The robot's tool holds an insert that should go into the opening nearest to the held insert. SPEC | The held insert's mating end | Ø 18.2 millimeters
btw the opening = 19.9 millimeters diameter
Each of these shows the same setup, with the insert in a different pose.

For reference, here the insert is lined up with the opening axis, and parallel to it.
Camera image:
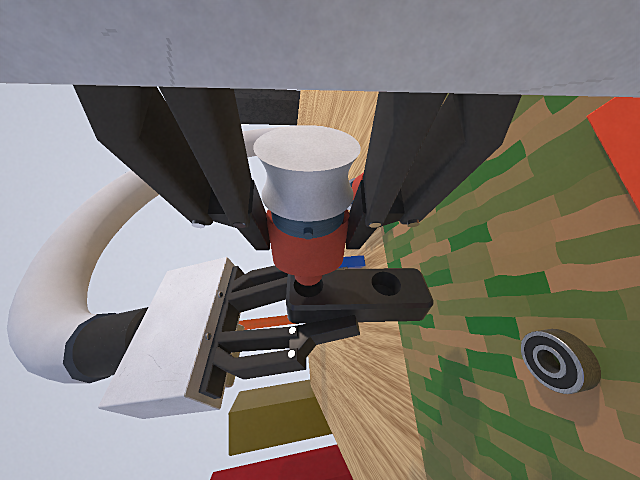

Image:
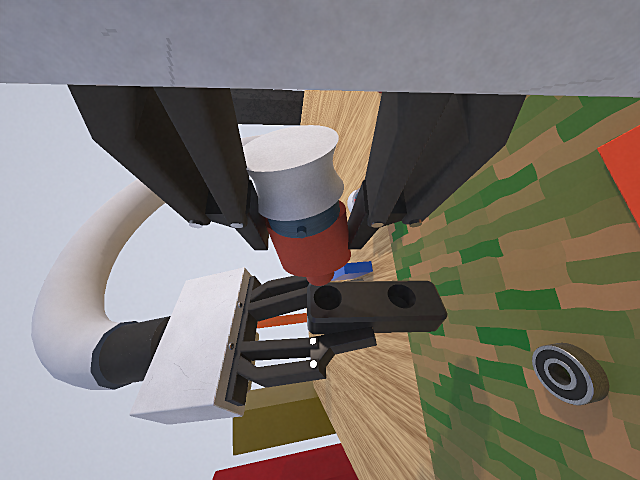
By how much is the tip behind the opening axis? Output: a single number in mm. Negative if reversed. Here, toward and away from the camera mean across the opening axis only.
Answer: 0.6
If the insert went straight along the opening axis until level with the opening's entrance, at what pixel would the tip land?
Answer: (319,295)

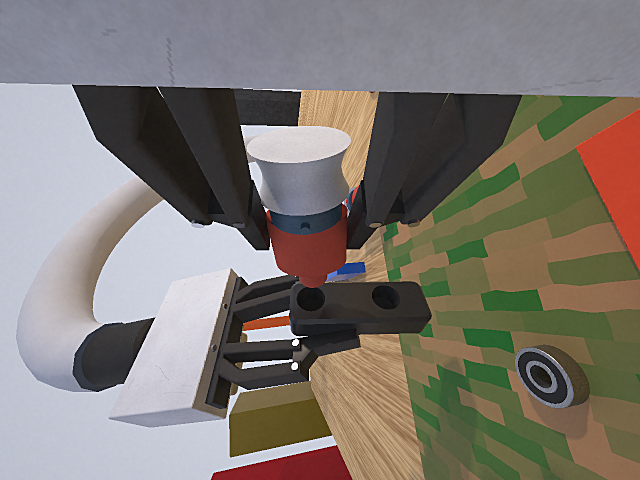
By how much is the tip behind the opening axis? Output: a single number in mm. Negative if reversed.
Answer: 1.3
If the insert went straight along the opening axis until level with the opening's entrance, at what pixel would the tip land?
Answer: (312,296)

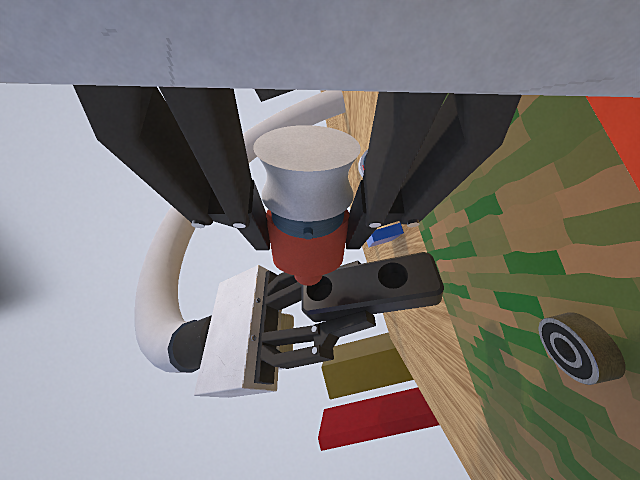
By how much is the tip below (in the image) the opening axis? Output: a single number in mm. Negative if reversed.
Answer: 2.7
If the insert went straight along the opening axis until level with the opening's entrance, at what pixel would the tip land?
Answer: (320,291)

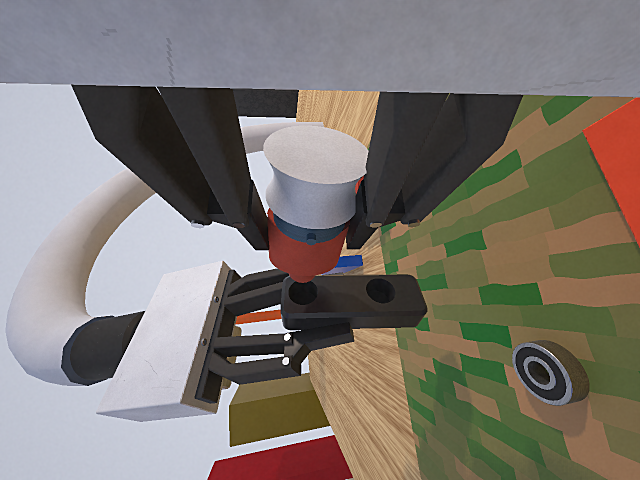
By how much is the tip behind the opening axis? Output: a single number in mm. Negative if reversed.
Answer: 6.0
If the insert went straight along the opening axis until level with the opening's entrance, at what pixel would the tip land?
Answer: (302,284)

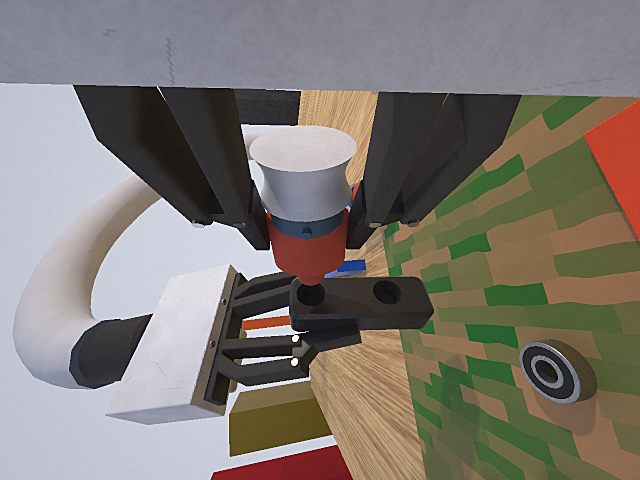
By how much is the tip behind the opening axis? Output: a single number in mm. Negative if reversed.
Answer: 2.7
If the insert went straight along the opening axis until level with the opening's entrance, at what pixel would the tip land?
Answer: (310,289)

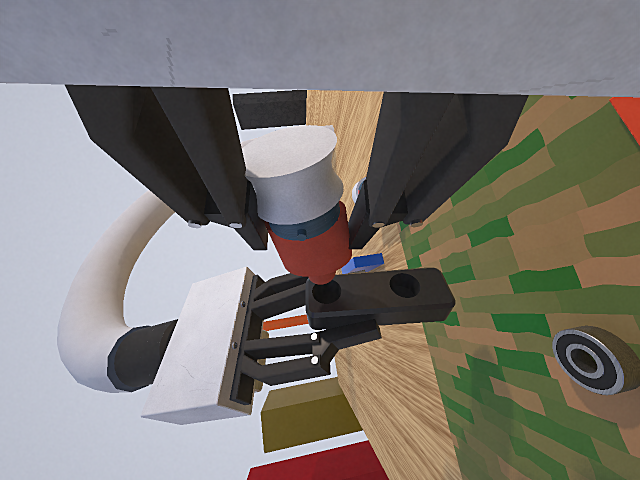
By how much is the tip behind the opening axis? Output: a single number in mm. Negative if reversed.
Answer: 2.8
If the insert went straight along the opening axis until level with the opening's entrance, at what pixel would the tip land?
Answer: (323,287)

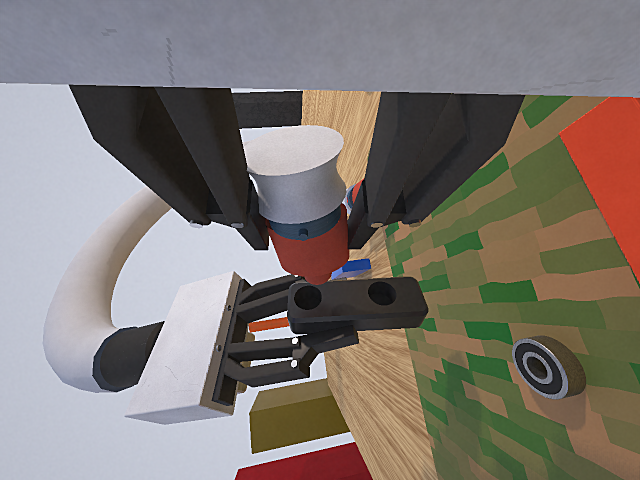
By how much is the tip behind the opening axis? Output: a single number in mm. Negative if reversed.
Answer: 0.4
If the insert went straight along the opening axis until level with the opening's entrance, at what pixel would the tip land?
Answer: (319,295)
